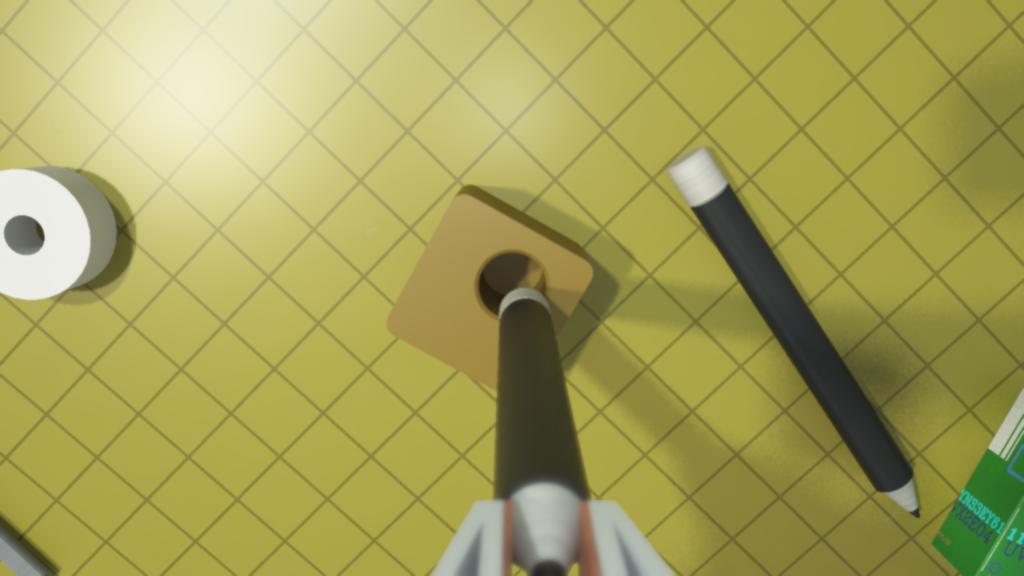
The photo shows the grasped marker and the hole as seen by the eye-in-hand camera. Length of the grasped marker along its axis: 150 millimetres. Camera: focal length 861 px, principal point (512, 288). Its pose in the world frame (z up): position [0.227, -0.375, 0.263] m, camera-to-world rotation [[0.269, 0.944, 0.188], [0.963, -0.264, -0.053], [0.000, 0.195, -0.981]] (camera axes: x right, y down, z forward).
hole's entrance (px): (512, 286)
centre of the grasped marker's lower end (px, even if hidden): (524, 311)
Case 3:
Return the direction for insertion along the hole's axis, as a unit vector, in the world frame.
[0.00, 0.00, -1.00]
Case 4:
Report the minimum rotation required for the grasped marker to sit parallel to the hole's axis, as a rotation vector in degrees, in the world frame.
[0, 0, 0]
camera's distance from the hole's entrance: 25.1 cm
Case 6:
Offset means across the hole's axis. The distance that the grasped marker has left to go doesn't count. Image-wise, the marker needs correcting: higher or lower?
Higher
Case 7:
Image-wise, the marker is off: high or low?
Low
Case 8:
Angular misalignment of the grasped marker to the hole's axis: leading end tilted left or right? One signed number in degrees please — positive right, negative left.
0
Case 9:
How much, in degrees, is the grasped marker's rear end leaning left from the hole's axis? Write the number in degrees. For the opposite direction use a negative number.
0
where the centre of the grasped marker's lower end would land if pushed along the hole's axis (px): (524, 307)
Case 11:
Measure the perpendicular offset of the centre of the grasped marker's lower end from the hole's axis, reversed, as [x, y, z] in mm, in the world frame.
[-7.0, -1.7, 0.0]
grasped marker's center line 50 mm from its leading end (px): (528, 359)
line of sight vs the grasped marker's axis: 13 degrees
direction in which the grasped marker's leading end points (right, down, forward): [-0.01, -0.20, 0.98]
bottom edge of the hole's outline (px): (512, 320)
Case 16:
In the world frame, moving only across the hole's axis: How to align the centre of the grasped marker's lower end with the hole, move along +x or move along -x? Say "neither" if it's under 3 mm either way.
-x
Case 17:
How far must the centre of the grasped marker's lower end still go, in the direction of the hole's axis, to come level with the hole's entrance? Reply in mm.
Unclear when looking along the axis: roughly 0 to 11 mm. A side view would settle it.
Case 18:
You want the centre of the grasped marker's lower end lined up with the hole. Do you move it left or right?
left
